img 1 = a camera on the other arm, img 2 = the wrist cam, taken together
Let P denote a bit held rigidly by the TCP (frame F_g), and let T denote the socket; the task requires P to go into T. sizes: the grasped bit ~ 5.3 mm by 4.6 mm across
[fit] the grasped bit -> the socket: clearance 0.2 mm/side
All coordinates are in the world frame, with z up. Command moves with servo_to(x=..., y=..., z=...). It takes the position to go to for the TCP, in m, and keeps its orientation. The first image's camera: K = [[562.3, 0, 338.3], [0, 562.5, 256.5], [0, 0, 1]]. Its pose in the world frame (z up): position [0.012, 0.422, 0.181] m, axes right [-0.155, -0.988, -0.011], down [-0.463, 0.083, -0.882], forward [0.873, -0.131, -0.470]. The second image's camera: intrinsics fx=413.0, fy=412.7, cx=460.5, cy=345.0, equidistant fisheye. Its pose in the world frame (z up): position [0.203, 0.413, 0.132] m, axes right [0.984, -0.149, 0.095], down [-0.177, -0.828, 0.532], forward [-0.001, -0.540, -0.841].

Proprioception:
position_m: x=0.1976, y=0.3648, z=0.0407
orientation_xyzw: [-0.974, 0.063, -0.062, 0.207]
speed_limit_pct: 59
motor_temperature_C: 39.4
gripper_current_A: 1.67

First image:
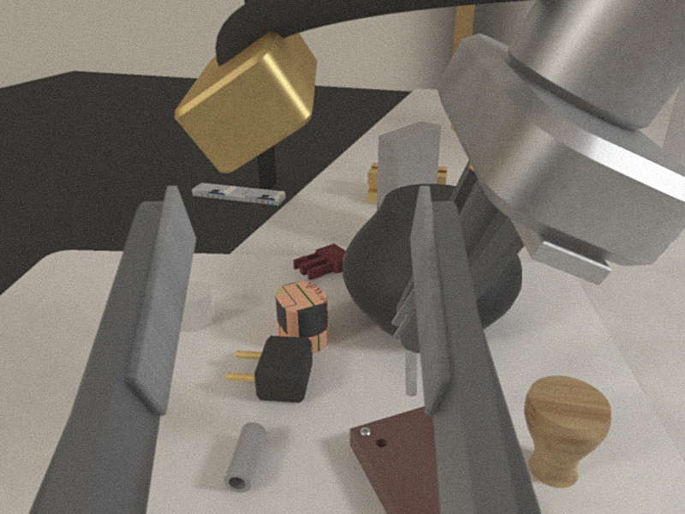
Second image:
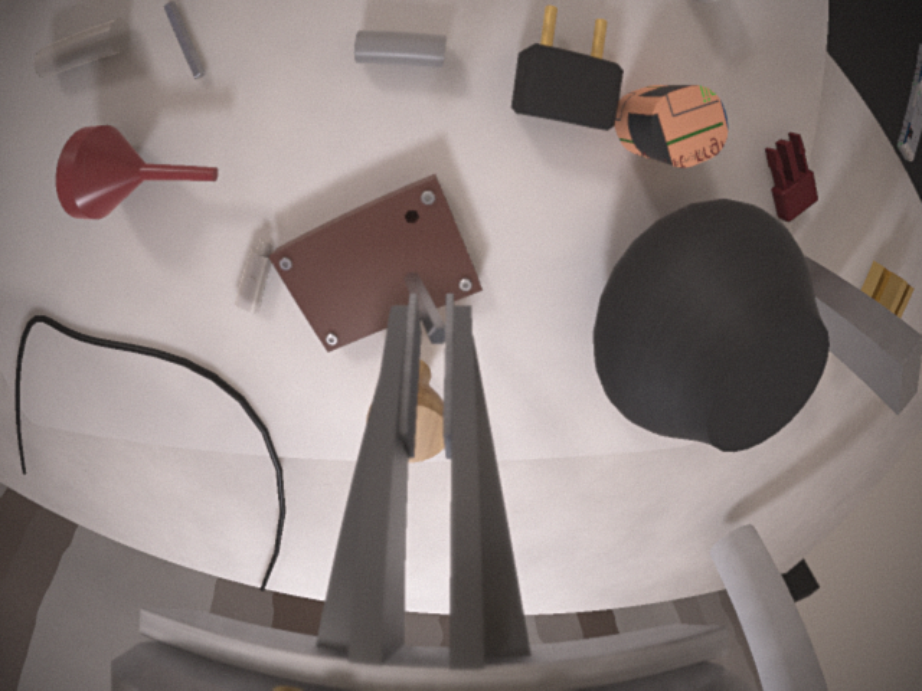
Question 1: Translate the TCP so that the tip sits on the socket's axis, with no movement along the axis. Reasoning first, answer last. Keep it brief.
Now at x=0.1976, y=0.3648, z=0.0407
Move by x=0.0020, y=0.0121, z=0.0000
x: 0.1976 + 0.0020 = 0.1996
y: 0.3648 + 0.0121 = 0.3769
z: 0.0407 + 0.0000 = 0.0407
=> servo_to(x=0.1996, y=0.3769, z=0.0407)
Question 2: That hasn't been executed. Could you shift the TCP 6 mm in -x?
servo_to(x=0.1916, y=0.3648, z=0.0407)
